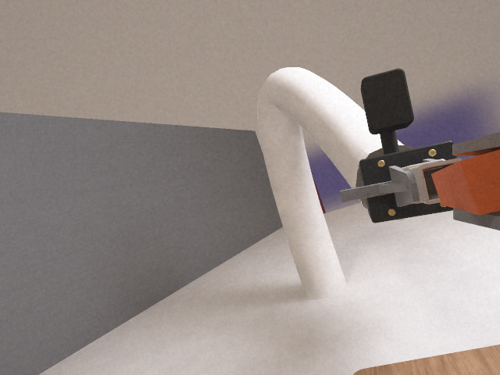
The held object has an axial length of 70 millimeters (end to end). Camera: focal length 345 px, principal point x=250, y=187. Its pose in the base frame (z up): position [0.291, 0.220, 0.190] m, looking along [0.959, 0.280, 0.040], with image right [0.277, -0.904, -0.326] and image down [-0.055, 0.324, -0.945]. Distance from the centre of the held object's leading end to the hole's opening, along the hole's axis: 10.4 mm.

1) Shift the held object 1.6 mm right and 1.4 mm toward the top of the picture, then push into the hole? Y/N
No. That move goes the wrong way. Swing the held object's rear end 6° right, pivoting on its leading end. Roll it 5° clockwise, as seen from its rear end. Shift the held object 1.6 mm left and 1.4 mm toward the top of the picture. Then push it straight in.
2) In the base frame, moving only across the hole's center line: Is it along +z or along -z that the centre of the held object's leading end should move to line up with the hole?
+z
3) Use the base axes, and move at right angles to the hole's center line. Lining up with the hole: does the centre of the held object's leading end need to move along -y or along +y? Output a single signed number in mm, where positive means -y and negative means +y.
-1.1
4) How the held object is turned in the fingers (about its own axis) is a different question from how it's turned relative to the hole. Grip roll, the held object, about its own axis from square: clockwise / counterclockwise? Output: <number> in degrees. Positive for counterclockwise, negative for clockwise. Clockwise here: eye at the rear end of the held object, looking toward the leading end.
16
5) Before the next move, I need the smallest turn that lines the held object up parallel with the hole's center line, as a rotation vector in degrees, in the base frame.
[0, -3, 5]
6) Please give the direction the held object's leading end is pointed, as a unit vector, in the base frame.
[0.99, -0.09, -0.10]
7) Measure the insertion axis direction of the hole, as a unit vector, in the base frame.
[1.00, 0.00, -0.04]
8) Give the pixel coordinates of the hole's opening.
x=443, y=181
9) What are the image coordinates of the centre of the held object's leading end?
x=453, y=184
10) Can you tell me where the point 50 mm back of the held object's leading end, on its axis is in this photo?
x=481, y=181
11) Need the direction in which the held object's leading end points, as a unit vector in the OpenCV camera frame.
[0.38, 0.01, 0.92]
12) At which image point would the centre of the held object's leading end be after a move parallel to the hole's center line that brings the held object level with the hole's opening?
x=447, y=184
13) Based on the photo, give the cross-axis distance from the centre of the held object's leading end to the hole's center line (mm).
2.1 mm
